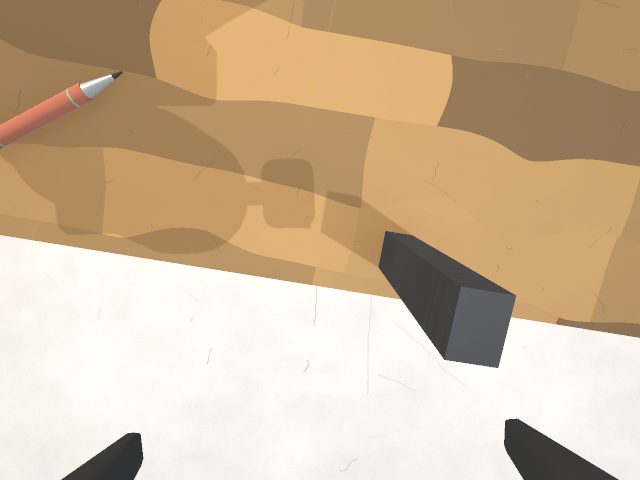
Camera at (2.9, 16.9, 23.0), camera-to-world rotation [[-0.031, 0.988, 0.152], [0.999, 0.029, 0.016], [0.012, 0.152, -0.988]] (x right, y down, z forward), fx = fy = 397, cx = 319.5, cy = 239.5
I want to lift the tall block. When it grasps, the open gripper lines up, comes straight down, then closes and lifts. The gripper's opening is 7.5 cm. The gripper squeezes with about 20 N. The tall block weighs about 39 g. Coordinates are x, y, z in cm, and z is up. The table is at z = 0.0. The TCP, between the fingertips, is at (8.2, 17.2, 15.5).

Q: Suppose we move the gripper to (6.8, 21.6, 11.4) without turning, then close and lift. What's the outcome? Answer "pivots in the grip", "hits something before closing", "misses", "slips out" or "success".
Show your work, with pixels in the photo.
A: Open fingertips: (343, 318) and (589, 309)
Their height above the table: 11.4 cm
Way in: clear.
The fingers overlap it by 0.8 cm from their tips.
Width at the pads: 1.7 cm
Once gripped, the pads press on it about 5° from head-on.
Weight: about 39 g
Center of mass: (423, 276), 0.1 cm horizontally from the middle of where it's gripped
The pads can hold that.
Answer: success
